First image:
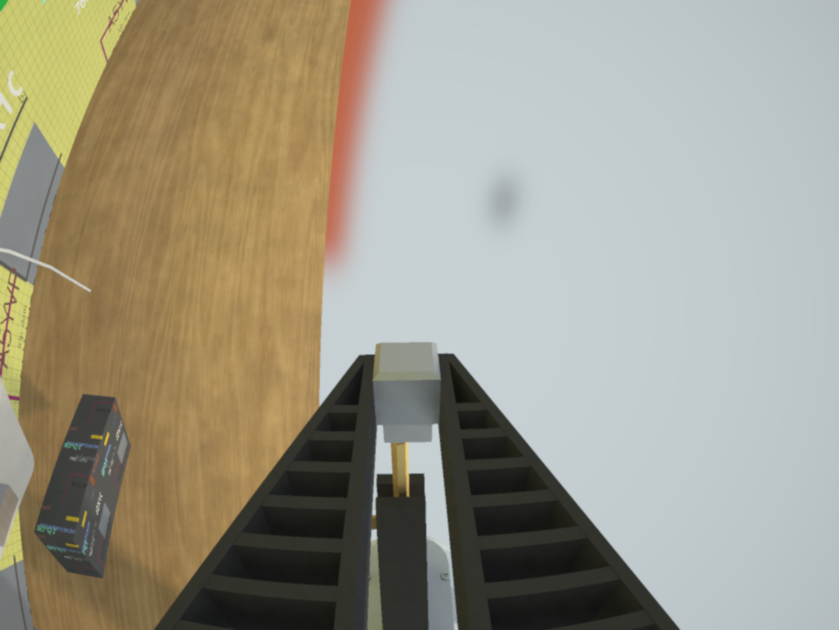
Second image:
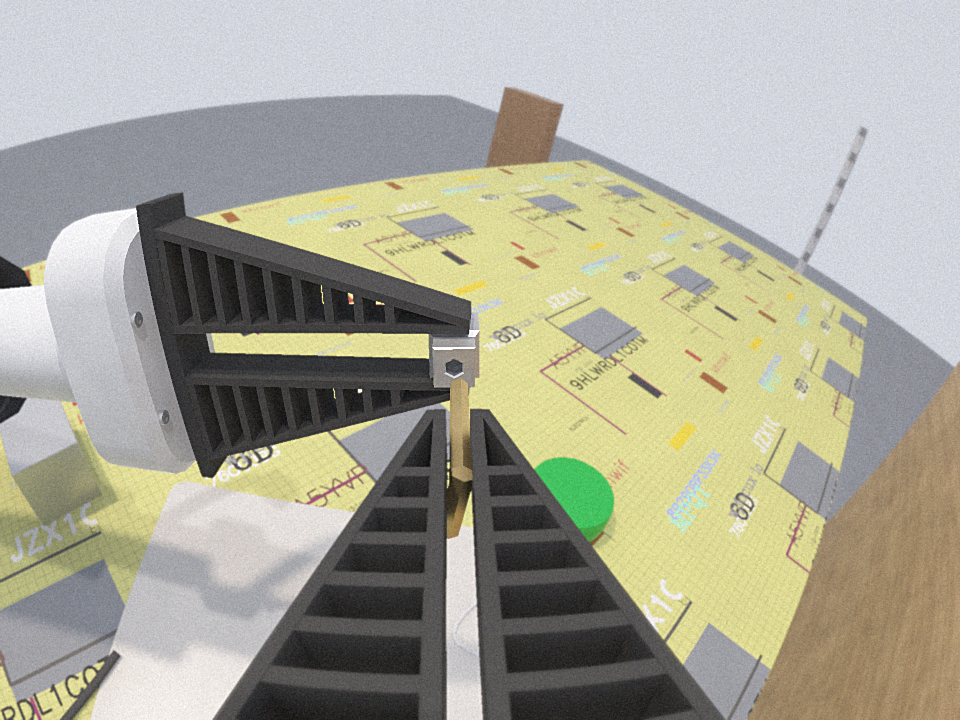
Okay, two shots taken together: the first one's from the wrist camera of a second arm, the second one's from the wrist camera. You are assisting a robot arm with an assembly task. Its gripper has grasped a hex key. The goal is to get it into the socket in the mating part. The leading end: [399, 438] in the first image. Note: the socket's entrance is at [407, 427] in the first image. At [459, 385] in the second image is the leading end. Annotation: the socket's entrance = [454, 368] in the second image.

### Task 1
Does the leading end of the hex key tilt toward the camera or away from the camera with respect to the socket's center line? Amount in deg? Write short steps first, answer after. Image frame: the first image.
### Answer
Leading end at [399, 438]
20 mm back along its center line: [400, 482]
If it were straight, that would be at [400, 482]
The difference has a component of 0.0 px away from the camera
At about 2.49 px/mm, that's 0.0 / 2.49 = 0.0 mm
Its rear end leans asin(0.0 / 20) = 0° that way
Answer: 0°
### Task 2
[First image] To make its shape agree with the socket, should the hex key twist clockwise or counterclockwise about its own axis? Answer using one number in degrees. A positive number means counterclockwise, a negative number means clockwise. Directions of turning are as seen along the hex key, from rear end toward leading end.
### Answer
12
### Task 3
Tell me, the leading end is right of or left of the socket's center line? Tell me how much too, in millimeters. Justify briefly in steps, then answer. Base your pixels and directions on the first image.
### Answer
Leading end at [399, 438], socket at [407, 427]
Gap along the axis ≈ 5.4 mm
Pushed straight in, it lands at [398, 424]
Its miss has a component of 8.9 px left
Scale that way ≈ 3.7 px/mm
Offset = 8.9 / 3.7 = 2.4 mm
Answer: Left, 2.4 mm
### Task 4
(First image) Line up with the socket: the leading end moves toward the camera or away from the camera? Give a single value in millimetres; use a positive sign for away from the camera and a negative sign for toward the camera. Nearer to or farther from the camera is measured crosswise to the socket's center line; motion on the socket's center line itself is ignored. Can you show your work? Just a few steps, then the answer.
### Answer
The first image: leading end at [399, 438], socket at [407, 427]
The second image: leading end at [459, 385], socket at [454, 368]
Let g be the gap along the axis, d the offset away from the first image's camera, and s the offset to the right in the first image
s ≈ -2.4 mm
In the first image it looks 2.9 mm out along the axis: 0.71 g - 0.71 d - 0.01 s = 2.9
In the second image it looks 1.3 mm across the axis (right is positive): 1.0 d = 1.3
Solving: g = 5.4 mm, d = 1.3 mm
Answer: -1.3
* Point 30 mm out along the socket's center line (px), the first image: [409, 493]
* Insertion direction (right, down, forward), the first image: [0.00, -0.86, -0.51]
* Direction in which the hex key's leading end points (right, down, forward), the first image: [0.00, -0.86, -0.51]
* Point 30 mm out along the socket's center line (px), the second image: [454, 430]
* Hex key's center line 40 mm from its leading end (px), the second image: [460, 482]
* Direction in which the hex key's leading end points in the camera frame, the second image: [-0.04, -0.45, 0.89]
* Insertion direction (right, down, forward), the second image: [-0.04, -0.45, 0.89]
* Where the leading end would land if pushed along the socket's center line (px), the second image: [458, 376]
